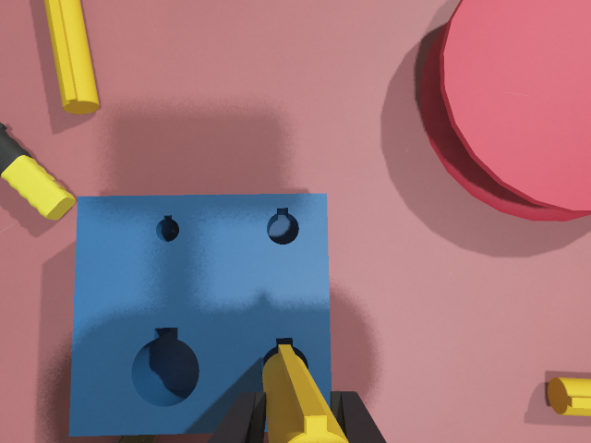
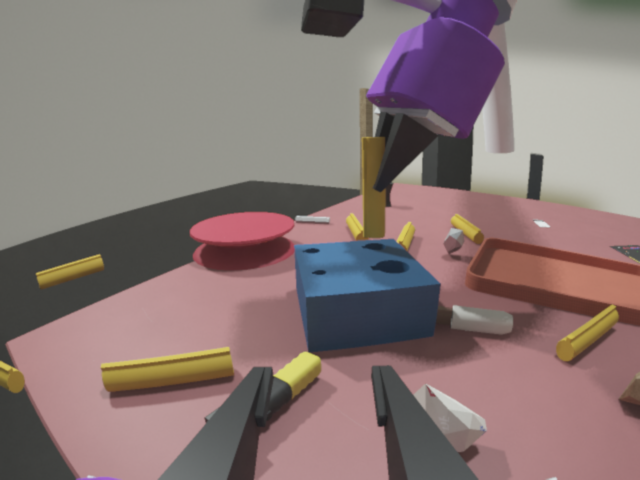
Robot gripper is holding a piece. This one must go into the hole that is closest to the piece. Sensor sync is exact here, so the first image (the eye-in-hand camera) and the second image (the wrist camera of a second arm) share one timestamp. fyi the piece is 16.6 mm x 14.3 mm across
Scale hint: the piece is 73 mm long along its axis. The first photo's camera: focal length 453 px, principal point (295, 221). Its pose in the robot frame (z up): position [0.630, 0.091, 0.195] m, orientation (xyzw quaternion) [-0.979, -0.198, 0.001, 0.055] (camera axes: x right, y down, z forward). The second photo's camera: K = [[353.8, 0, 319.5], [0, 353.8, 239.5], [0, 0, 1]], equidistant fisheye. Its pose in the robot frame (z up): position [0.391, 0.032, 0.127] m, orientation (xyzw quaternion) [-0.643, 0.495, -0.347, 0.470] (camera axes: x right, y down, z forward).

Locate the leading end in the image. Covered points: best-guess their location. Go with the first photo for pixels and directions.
(284, 374)

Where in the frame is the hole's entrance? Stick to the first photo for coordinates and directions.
(284, 369)

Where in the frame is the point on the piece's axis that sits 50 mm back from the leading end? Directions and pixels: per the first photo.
(301, 428)

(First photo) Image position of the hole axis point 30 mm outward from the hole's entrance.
(284, 393)

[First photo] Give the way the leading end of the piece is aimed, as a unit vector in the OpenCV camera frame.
[-0.09, 0.11, 0.99]

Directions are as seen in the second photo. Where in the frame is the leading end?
(375, 236)

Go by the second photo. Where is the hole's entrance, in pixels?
(375, 246)

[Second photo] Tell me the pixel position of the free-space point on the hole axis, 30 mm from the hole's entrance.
(376, 207)

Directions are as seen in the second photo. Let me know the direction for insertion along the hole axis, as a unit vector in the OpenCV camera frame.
[0.02, 0.95, 0.32]

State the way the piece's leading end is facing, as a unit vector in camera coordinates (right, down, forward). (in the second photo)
[0.03, 0.97, 0.25]

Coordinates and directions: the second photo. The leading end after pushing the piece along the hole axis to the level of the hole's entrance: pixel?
(375, 246)

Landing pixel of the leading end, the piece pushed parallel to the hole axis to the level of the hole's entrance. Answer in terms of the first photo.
(284, 369)

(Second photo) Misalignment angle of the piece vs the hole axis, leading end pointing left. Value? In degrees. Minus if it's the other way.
-1

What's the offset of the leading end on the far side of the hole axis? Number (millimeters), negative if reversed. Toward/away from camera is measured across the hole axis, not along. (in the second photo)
0.0

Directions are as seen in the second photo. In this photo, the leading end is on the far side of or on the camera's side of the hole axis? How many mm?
0.0 mm

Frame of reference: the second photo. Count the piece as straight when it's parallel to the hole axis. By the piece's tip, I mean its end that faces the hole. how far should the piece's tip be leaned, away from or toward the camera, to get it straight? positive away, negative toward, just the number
+4°

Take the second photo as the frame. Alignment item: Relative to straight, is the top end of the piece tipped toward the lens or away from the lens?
The top end is tipped 4° away from the lens.

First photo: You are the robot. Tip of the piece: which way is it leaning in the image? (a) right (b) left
b
